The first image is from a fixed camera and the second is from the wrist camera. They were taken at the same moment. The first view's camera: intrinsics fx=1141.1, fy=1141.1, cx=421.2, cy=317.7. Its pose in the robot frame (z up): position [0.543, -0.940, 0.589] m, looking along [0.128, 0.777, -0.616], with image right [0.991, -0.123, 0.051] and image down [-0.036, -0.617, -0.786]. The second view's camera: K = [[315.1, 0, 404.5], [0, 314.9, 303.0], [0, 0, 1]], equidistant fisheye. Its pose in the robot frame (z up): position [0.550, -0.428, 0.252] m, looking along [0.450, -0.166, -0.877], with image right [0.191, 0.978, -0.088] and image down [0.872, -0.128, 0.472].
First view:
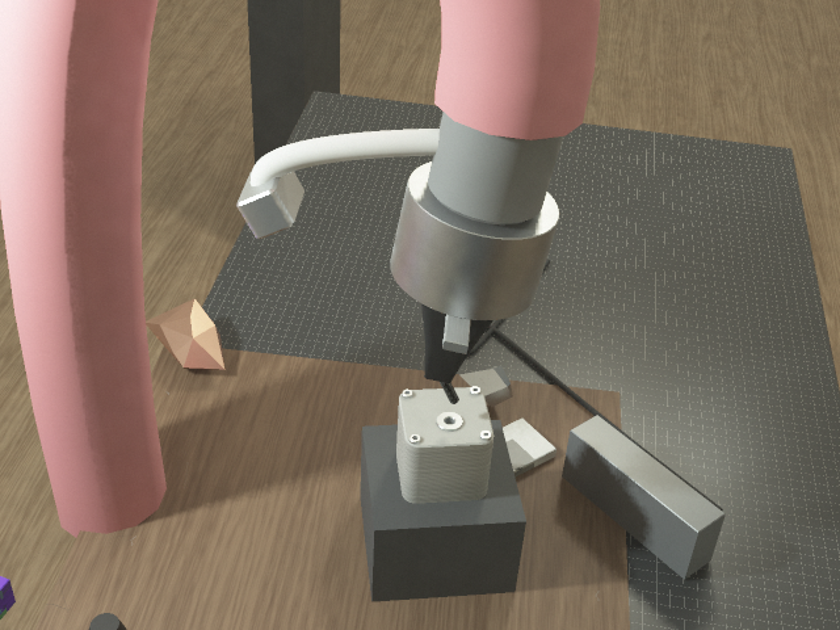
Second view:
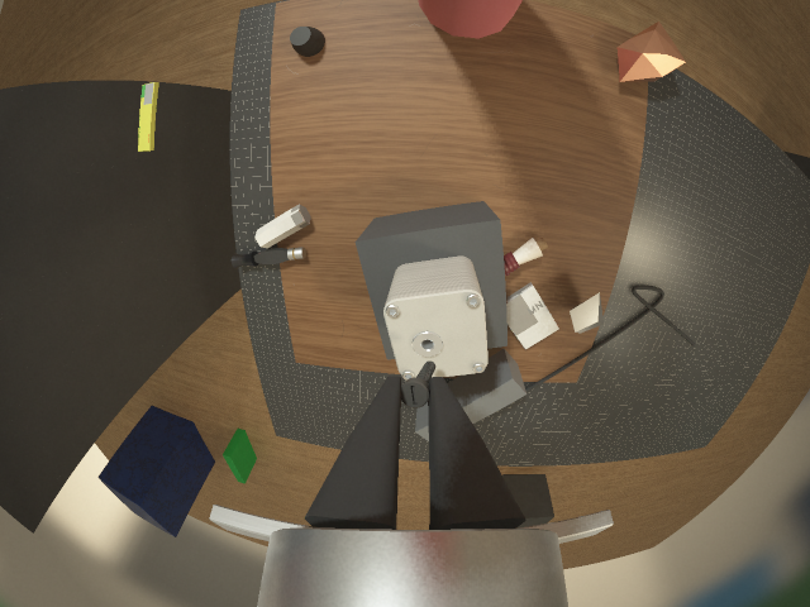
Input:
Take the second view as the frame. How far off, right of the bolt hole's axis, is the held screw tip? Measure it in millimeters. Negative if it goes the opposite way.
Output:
1.7

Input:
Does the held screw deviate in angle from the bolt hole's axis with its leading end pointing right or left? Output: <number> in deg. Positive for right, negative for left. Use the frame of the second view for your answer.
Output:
8.6

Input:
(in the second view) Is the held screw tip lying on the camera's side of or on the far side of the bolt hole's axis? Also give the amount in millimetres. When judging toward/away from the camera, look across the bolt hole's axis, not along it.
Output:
far side, 1.9 mm

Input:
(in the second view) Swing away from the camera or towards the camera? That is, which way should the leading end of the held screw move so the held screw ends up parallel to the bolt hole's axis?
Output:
towards

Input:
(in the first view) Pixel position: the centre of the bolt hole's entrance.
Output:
(449, 420)

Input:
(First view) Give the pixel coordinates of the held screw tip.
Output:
(454, 400)

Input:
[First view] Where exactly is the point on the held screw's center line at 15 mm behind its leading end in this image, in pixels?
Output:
(446, 384)

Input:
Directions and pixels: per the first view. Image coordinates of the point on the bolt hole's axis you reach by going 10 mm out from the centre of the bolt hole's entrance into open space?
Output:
(450, 408)

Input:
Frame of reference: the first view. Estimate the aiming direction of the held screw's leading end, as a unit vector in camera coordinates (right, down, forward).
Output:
[0.34, 0.66, 0.68]

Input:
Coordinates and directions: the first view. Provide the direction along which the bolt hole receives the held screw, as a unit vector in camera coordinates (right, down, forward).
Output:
[-0.05, 0.79, 0.62]

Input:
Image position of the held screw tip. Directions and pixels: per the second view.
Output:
(430, 366)

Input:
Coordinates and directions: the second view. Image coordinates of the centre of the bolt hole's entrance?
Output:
(427, 345)

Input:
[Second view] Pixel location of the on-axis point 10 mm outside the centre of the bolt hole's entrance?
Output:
(426, 357)

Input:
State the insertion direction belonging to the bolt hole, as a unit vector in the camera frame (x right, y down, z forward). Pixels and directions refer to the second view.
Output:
[0.09, -0.47, 0.88]

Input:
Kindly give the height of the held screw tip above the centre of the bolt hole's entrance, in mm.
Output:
14.9 mm

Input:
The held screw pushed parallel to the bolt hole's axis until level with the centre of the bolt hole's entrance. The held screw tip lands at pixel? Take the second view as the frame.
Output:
(430, 348)

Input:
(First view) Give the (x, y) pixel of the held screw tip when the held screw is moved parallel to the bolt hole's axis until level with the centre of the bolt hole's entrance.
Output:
(453, 418)

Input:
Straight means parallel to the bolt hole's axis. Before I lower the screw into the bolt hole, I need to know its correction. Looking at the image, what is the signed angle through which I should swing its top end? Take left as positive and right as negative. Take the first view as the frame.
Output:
-21.7°

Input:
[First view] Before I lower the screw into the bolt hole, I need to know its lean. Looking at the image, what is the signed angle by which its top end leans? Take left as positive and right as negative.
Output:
21.7°
